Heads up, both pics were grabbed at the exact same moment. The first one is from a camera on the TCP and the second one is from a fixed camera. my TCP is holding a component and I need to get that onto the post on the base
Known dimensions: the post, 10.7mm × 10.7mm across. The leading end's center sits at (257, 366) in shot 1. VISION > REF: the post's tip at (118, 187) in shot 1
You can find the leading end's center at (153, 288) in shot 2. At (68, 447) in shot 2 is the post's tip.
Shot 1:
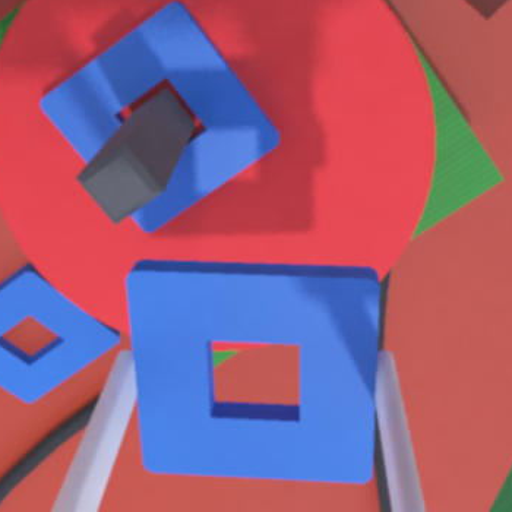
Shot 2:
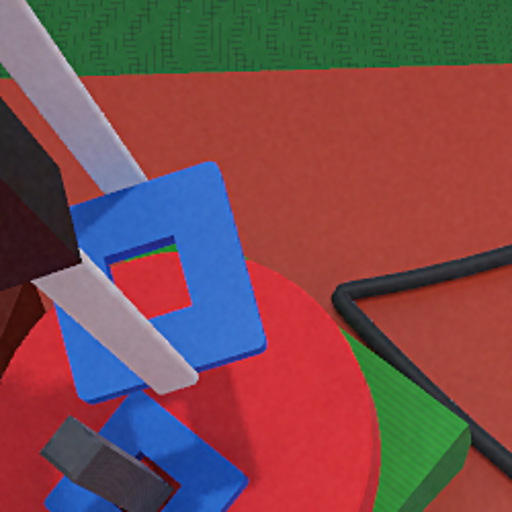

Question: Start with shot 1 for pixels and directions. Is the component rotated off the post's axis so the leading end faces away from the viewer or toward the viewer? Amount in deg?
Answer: 5° toward
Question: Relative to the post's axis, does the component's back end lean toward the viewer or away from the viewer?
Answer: away
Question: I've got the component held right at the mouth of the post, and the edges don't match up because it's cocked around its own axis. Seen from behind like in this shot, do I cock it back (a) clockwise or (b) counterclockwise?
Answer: b
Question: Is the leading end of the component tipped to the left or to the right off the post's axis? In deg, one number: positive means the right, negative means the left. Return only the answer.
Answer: 4
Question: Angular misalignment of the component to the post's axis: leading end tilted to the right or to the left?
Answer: right
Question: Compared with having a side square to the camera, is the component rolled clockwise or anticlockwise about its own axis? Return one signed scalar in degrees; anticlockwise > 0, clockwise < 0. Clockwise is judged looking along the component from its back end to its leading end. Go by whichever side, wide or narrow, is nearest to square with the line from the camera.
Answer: 11
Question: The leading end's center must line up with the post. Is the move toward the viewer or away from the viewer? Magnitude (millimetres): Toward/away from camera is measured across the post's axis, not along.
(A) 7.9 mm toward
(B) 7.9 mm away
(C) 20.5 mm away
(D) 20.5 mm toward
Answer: D
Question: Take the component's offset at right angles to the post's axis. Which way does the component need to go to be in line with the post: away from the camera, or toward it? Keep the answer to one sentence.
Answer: It needs to go toward the camera.
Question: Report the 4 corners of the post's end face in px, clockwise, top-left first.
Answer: (84, 182), (121, 155), (151, 192), (114, 218)
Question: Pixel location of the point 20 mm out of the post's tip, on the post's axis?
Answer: (88, 232)
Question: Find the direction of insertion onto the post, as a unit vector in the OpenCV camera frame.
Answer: [-0.02, -0.29, 0.96]
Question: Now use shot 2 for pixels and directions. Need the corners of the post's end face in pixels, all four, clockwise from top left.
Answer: (67, 421), (93, 443), (70, 472), (44, 450)
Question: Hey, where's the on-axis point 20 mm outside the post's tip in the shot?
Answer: (26, 422)
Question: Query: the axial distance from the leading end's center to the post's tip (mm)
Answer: 9.4
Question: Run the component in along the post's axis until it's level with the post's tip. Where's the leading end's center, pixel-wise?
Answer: (168, 305)
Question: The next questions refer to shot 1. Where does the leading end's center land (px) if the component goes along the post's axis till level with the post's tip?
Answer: (259, 337)
